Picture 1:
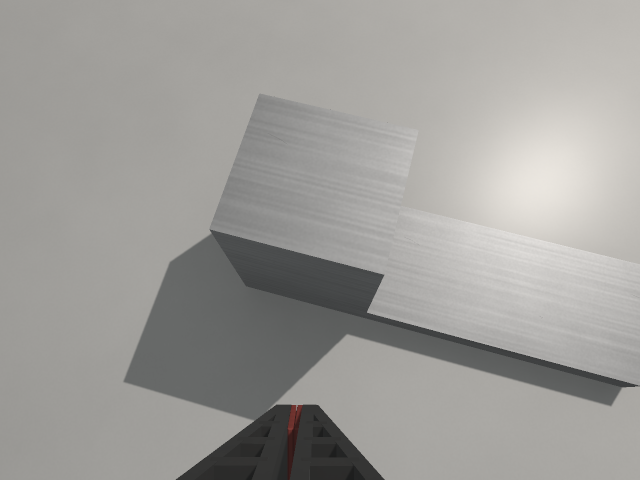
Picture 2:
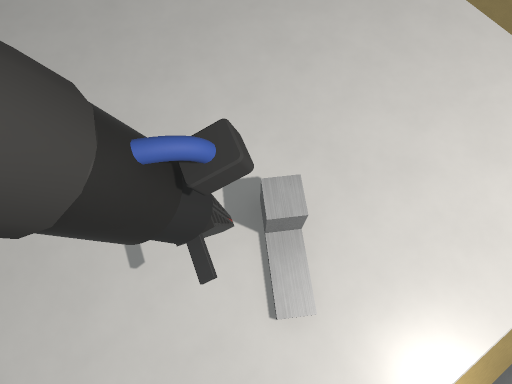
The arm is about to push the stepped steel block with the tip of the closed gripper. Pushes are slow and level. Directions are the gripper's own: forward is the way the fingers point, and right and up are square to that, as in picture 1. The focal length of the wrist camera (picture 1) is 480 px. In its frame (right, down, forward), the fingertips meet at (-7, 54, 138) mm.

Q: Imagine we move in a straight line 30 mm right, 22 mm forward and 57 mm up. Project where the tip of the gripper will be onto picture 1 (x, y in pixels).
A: (393, 229)

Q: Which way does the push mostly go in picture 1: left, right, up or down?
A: up

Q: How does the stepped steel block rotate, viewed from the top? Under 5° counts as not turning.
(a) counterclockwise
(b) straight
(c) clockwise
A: a
